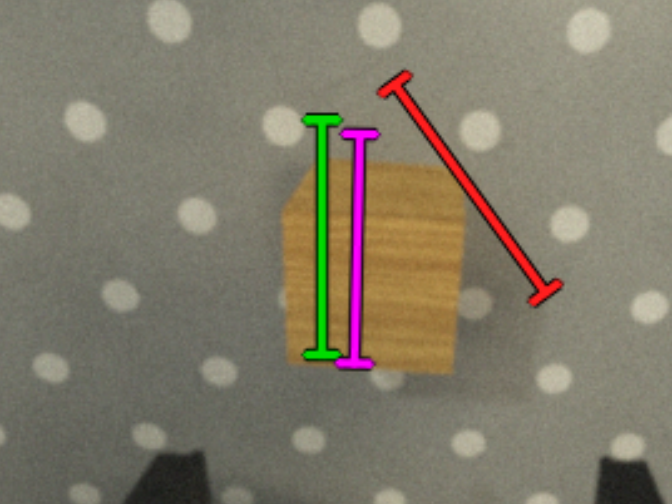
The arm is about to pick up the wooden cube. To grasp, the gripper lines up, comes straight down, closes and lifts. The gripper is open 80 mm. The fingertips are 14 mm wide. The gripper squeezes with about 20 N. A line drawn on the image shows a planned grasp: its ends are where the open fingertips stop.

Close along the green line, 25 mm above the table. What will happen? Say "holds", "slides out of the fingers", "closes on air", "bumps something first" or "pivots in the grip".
holds
